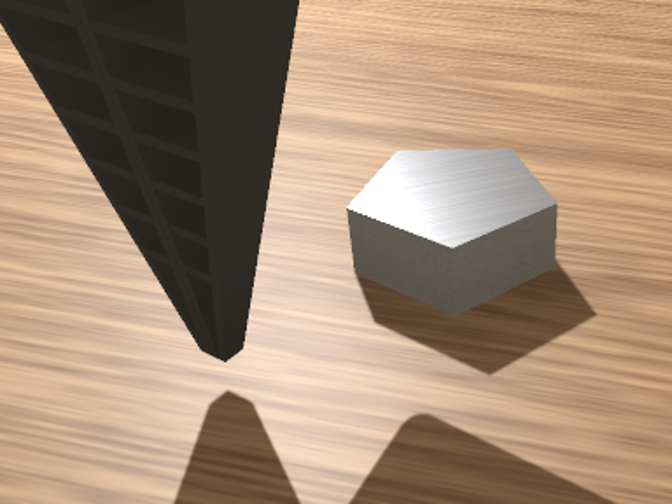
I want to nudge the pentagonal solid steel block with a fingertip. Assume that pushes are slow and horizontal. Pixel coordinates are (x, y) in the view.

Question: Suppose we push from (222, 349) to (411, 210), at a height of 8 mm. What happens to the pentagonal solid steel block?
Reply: It slides, and turns clockwise by about 30° (seen from above).
